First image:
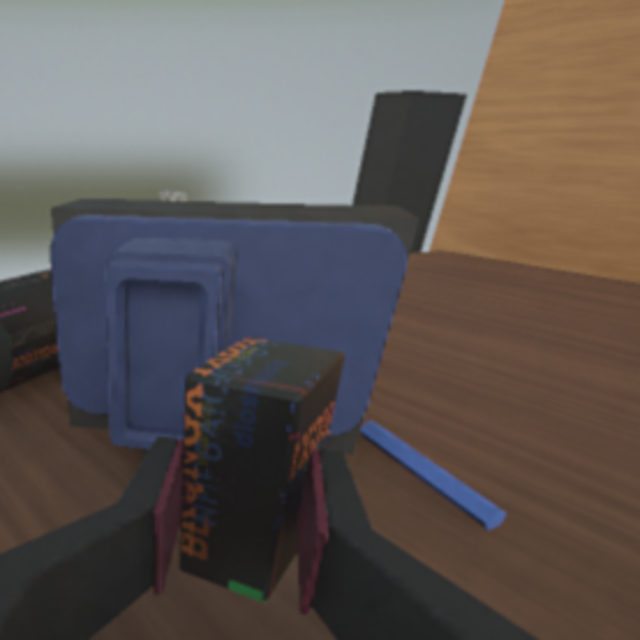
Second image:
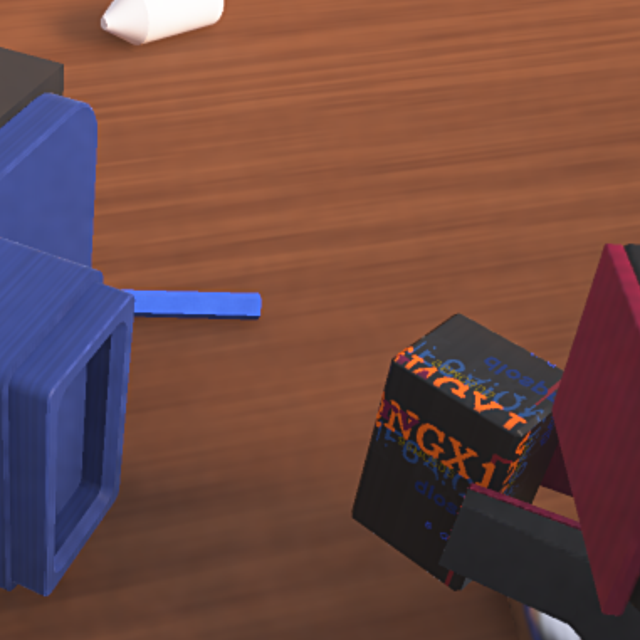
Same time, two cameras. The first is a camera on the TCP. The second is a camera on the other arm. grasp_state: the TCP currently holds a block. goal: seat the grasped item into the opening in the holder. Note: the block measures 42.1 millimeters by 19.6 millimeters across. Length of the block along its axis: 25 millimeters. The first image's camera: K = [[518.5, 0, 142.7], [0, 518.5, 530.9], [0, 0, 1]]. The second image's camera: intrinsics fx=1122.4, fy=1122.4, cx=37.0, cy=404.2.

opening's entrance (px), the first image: [159, 368]
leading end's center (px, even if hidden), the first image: [278, 445]
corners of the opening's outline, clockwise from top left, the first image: [122, 286], [201, 290], [191, 439], [125, 433]
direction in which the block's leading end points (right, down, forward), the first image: [0.53, -0.50, 0.68]
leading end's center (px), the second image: [400, 418]
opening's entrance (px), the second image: [89, 452]
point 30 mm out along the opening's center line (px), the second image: [240, 513]
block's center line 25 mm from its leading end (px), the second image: [518, 493]
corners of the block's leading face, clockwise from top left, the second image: [391, 358], [453, 314], [406, 468], [351, 512]
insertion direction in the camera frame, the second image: [-0.87, -0.34, 0.36]
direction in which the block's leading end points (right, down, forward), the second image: [-0.65, -0.52, 0.56]
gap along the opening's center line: 47.7 mm
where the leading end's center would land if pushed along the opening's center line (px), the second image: [168, 336]
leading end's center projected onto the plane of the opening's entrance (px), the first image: [279, 367]
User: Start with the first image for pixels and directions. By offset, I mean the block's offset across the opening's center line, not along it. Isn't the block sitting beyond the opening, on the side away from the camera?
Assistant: No
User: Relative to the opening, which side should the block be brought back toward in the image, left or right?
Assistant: Left
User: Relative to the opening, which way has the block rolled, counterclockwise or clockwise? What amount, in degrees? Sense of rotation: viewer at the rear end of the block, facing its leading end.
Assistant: counterclockwise, 1°
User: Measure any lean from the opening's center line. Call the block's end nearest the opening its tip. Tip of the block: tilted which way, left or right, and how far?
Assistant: 20° to the right
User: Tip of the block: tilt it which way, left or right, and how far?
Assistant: 20° to the left
